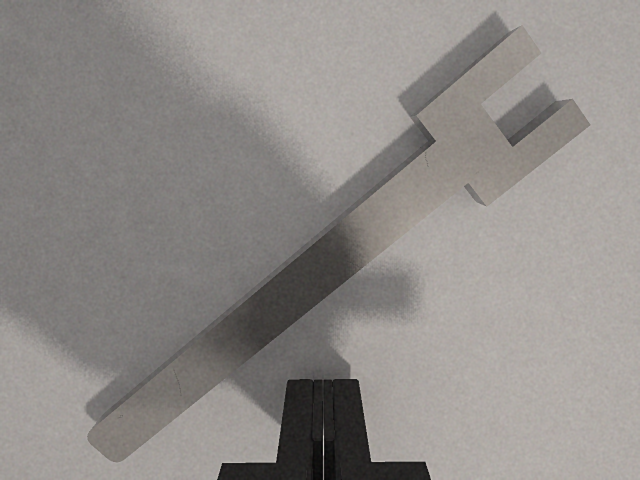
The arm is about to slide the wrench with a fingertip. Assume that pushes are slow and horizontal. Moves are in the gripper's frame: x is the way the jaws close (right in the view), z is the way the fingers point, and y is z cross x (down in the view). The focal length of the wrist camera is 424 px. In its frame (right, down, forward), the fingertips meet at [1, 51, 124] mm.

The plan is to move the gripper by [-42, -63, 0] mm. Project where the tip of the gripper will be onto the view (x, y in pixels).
[160, 200]

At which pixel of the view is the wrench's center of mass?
[323, 263]

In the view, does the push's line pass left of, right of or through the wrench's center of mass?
Left of it

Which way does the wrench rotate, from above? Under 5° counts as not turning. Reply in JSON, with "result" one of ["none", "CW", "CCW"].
{"result": "CW"}

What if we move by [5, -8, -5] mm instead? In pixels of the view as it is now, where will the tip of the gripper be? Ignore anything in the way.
[340, 398]
